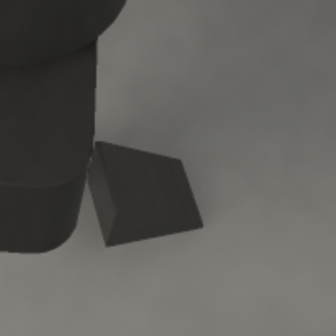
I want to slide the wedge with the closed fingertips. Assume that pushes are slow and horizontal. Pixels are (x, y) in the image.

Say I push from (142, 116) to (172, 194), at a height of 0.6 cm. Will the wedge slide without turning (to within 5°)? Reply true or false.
false
